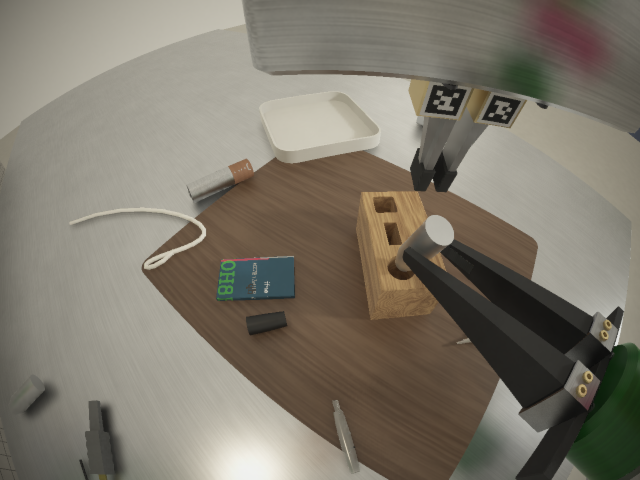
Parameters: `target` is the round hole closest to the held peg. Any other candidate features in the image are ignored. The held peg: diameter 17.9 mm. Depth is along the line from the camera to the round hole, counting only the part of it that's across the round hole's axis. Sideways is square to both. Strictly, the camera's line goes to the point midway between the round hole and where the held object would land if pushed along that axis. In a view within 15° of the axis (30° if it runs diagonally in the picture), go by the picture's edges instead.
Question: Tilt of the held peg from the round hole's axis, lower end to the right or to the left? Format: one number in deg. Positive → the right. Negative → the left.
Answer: -15.1
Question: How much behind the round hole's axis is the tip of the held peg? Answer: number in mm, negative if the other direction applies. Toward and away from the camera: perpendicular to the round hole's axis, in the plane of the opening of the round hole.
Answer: 0
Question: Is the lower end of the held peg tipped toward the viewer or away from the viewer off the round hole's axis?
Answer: Away
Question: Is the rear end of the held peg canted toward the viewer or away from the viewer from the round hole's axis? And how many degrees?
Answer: 5.0° toward
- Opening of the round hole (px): (401, 267)
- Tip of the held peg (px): (403, 263)
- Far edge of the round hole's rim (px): (405, 256)
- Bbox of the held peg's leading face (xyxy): [395, 254, 411, 271]
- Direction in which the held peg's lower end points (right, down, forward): [-0.20, 0.44, 0.88]
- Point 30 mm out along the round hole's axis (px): (412, 239)
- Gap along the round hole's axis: 5 mm
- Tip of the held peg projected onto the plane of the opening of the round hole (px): (401, 267)
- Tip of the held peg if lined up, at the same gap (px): (403, 263)
